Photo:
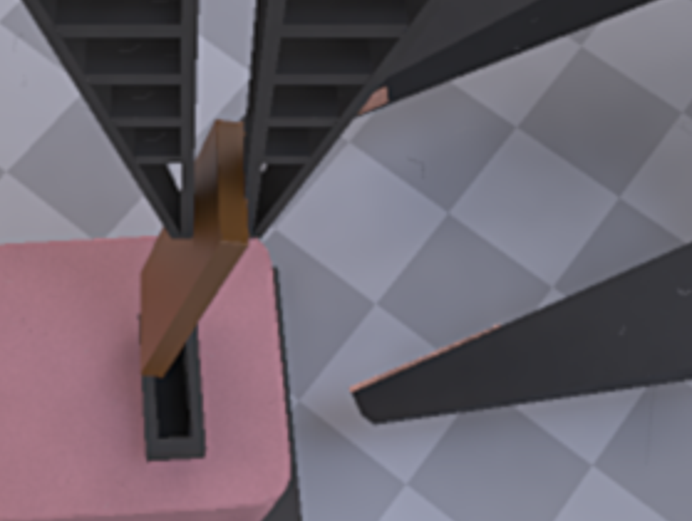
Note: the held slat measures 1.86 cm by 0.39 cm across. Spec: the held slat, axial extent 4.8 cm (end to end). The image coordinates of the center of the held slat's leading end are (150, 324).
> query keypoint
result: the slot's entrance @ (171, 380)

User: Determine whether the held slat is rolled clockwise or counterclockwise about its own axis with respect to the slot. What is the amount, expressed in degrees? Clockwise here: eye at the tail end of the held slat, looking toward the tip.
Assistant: 4 deg clockwise

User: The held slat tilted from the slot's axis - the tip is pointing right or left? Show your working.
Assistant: Tip at (150, 324)
30 mm back along its center line: (196, 243)
If it were straight, that would be at (147, 264)
The difference has a component of 49.1 px right
At about 6.98 px/mm, that's 49.1 / 6.98 = 7.0 mm
Its tail end leans asin(7.0 / 30) = 13° that way, so its tip points left
=> left

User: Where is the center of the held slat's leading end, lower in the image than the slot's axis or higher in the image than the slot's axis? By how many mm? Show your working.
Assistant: Tip at (150, 324), slot at (171, 380)
Gap along the axis ≈ 11.1 mm
Pushed straight in, it lands at (151, 342)
Its miss has a component of 37.3 px toward the top of the picture
Scale that way ≈ 5.43 px/mm
Offset = 37.3 / 5.43 = 6.9 mm
=> 6.9 mm higher

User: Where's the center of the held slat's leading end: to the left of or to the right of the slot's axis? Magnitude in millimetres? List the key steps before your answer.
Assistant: Tip at (150, 324), slot at (171, 380)
Gap along the axis ≈ 11.1 mm
Pushed straight in, it lands at (151, 342)
Its miss has a component of 20.2 px left
Scale that way ≈ 5.61 px/mm
Offset = 20.2 / 5.61 = 3.6 mm
=> 3.6 mm left

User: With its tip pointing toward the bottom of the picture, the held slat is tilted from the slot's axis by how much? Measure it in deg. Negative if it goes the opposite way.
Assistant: 7
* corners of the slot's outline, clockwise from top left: (151, 325), (184, 323), (192, 436), (157, 438)
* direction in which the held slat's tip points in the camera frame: [-0.24, 0.41, 0.88]
